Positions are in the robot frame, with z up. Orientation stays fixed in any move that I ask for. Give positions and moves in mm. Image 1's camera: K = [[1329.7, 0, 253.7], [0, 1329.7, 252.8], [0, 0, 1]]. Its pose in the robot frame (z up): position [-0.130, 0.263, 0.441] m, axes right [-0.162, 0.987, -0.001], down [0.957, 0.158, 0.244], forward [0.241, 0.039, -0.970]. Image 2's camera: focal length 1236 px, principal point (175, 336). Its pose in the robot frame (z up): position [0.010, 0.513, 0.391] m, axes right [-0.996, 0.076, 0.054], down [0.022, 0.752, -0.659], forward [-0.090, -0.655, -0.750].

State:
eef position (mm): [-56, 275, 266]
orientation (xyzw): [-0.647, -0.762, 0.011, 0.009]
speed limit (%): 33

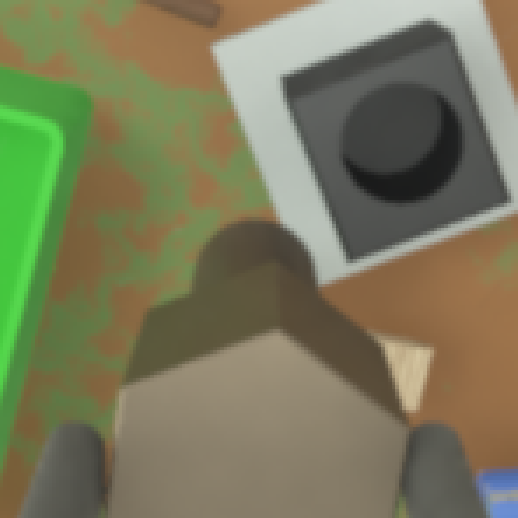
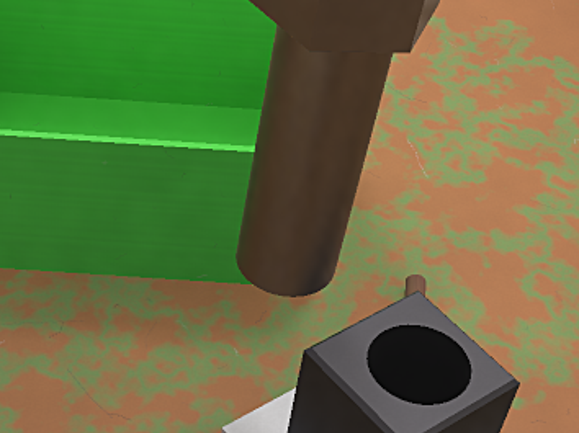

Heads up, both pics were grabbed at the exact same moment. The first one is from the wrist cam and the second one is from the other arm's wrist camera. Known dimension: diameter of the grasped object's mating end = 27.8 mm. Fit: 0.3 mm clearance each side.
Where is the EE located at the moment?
[-56, 275, 266]
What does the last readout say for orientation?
[-0.647, -0.762, 0.011, 0.009]
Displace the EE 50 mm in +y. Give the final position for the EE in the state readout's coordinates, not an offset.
[-56, 325, 266]
